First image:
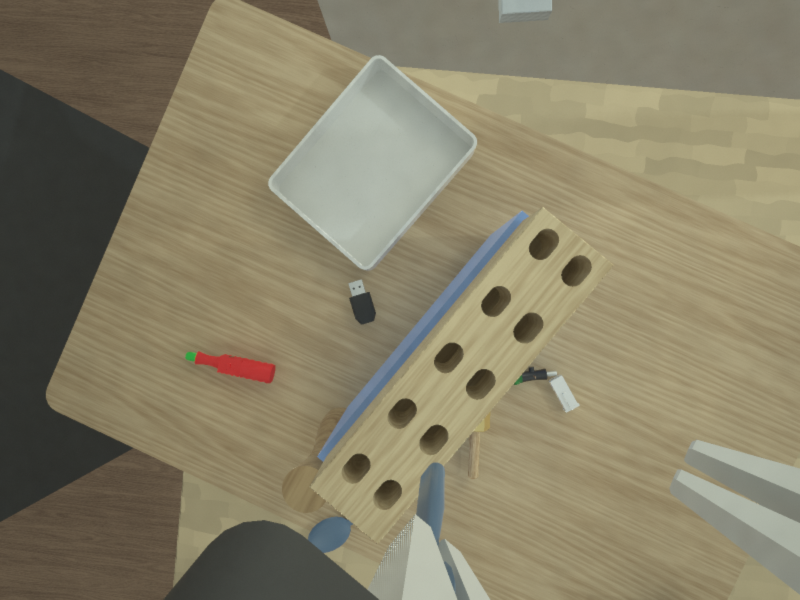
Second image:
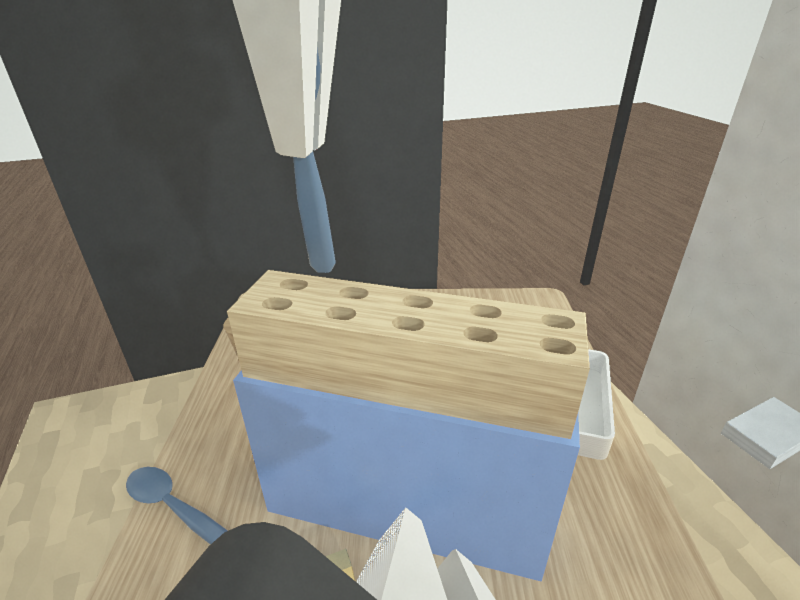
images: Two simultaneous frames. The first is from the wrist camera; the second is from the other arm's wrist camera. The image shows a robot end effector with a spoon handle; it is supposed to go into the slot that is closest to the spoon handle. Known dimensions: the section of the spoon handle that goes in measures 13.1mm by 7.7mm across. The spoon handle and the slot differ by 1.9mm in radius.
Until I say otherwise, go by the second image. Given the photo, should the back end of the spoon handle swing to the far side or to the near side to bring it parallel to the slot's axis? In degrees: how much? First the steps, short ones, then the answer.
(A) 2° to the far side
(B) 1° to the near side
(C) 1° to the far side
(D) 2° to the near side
Leading end at (323, 270)
50 mm back along its center line: (306, 171)
If it were straight, that would be at (313, 172)
The difference has a component of 1.4 px to the far side
At about 0.72 px/mm, that's 1.4 / 0.72 = 1.9 mm
Its back end leans asin(1.9 / 50) = 2° that way, so its leading end points to the near side
Answer: D
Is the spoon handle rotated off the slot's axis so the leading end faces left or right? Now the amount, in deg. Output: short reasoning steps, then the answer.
Leading end at (323, 270)
50 mm back along its center line: (306, 171)
If it were straight, that would be at (313, 172)
The difference has a component of 6.9 px left
At about 2.28 px/mm, that's 6.9 / 2.28 = 3.0 mm
Its back end leans asin(3.0 / 50) = 3° that way, so its leading end points right
Answer: Right, 3°
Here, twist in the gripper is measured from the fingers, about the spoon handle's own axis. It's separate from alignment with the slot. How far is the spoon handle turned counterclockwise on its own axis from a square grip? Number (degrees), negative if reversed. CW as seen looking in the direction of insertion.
3
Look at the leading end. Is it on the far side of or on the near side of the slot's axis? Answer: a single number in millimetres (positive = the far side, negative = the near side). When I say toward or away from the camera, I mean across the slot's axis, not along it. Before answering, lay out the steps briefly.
The second image: leading end at (323, 270), slot at (340, 313)
The first image: leading end at (432, 471), slot at (433, 439)
Let g be the gap along the axis, d the offset away from the second image's camera, and s the offset to the right in the second image
s ≈ -6.3 mm
In the second image it looks 22.0 mm out along the axis: 0.83 g + 0.56 d + 0.01 s = 22.0
In the first image it looks -1.9 mm across the axis (right is positive): -0.94 d + 0.35 s = -1.9
Solving: g = 26.8 mm, d = -0.3 mm
Answer: -0.3
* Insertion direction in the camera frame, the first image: [0.04, -0.02, 1.00]
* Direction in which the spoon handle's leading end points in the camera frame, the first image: [0.09, -0.07, 0.99]
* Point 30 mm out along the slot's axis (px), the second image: (336, 263)
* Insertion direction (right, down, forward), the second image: [0.01, 0.84, 0.55]
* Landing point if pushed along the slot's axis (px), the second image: (328, 314)
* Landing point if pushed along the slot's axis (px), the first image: (431, 451)
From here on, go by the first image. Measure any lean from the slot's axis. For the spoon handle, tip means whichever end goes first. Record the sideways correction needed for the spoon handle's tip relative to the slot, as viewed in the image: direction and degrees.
Left, 3°
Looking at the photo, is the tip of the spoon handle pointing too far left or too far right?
It's pointing too far right.
